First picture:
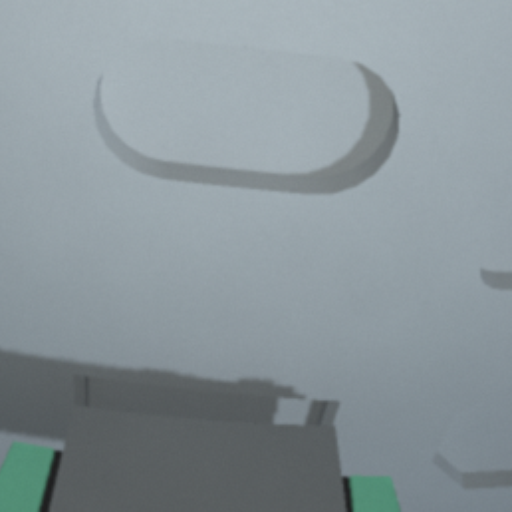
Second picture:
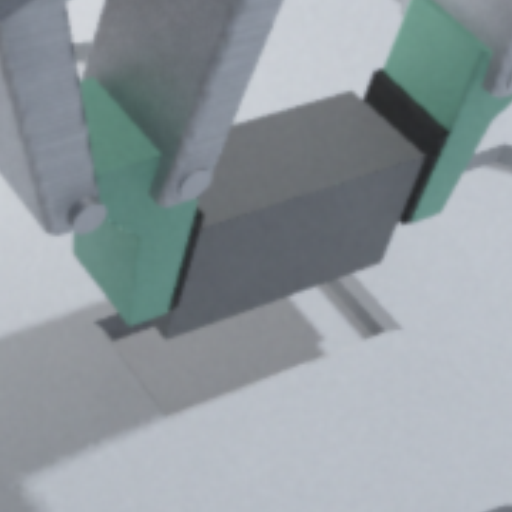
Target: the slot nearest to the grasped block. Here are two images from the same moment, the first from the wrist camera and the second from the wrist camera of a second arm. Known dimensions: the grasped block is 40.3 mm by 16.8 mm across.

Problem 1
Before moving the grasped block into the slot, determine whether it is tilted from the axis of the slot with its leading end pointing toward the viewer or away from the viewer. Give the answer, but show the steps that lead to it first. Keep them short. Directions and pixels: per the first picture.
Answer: Leading end at (200, 451)
10 mm back along its center line: (198, 500)
If it were straight, that would be at (196, 501)
The difference has a component of 1.2 px toward the viewer
At about 3.26 px/mm, that's 1.2 / 3.26 = 0.4 mm
Its tail end leans asin(0.4 / 10) = 2° that way, so its leading end points away from the viewer
Answer: Away
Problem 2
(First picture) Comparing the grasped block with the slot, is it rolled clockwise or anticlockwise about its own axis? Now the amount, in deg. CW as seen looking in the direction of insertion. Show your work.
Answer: Across its leading end, its midline runs from (75, 437) to (325, 457)
Matched to the slot, that would run from (75, 436) to (324, 457)
So it's rolled about 1° anticlockwise
Answer: Anticlockwise, 1 deg
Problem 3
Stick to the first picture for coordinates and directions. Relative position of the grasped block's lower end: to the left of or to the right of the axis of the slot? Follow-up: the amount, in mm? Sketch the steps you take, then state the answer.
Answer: Leading end at (200, 451), slot at (201, 428)
Gap along the axis ≈ 8.6 mm
Pushed straight in, it lands at (203, 411)
Its miss has a component of 0.7 px to the right
Scale that way ≈ 5.88 px/mm
Offset = 0.7 / 5.88 = 0.1 mm
Answer: Right, 0.1 mm
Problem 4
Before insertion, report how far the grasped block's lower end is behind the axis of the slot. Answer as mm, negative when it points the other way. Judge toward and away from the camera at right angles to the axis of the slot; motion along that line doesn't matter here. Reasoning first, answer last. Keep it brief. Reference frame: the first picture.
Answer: The first picture: leading end at (200, 451), slot at (201, 428)
The second picture: leading end at (244, 264), slot at (250, 325)
Let g be the gap along the axis, d the offset away from the first picture's camera, and s the offset to the right in the first picture
s ≈ 0.1 mm
In the first picture it looks 3.8 mm out along the axis: 0.8 g + 0.61 d = 3.8
In the second picture it looks 8.4 mm out along the axis: 0.71 g - 0.44 d + 0.56 s = 8.4
Solving: g = 8.6 mm, d = -5.1 mm
Answer: -5.1
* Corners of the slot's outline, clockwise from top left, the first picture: (83, 381), (329, 406), (309, 464), (84, 441)
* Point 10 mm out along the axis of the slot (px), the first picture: (198, 474)
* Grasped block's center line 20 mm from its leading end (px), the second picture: (276, 160)
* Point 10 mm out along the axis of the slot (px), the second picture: (266, 280)
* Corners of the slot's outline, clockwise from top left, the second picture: (108, 325), (321, 251), (389, 325), (170, 408)
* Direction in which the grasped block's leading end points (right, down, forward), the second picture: [-0.10, 0.67, 0.74]
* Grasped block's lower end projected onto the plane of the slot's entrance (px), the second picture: (231, 303)
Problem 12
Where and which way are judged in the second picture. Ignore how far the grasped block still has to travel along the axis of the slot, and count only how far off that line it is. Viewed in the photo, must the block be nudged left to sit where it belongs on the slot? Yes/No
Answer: No
